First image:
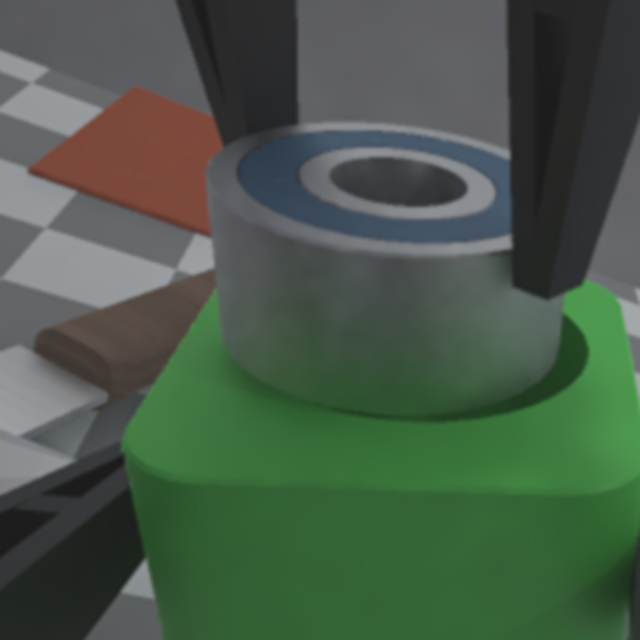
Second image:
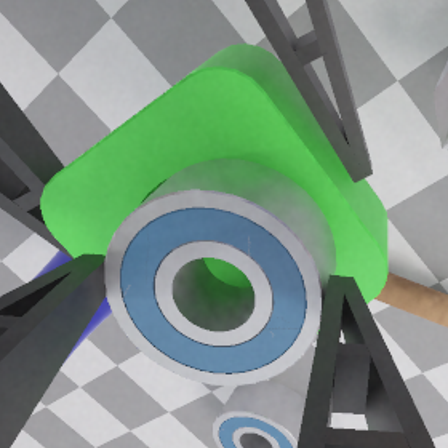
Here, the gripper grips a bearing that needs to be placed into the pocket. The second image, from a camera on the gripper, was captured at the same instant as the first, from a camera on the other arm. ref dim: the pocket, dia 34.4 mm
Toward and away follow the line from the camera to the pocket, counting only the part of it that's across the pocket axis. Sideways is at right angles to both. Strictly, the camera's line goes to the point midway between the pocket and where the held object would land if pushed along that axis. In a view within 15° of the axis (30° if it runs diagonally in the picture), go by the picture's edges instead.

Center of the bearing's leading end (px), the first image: (397, 327)
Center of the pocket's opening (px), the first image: (427, 339)
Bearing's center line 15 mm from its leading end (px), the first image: (399, 187)
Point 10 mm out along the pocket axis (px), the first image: (425, 248)
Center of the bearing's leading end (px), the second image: (239, 254)
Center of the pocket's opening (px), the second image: (228, 260)
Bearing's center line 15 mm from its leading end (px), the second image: (214, 293)
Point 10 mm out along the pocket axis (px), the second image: (216, 286)
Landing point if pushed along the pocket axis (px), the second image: (240, 250)
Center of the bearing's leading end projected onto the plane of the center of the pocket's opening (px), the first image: (397, 338)
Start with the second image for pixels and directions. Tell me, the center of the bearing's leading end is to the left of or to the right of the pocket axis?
Right
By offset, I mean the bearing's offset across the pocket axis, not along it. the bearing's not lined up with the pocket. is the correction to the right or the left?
to the left
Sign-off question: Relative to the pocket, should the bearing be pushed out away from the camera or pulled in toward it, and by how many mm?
Out away from the camera, 2.7 mm
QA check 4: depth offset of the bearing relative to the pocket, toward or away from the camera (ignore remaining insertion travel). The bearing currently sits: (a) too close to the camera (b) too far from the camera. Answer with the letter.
a
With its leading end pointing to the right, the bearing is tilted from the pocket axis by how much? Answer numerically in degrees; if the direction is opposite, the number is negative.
3
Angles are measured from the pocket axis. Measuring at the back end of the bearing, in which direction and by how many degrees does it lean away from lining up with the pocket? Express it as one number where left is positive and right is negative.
+3°
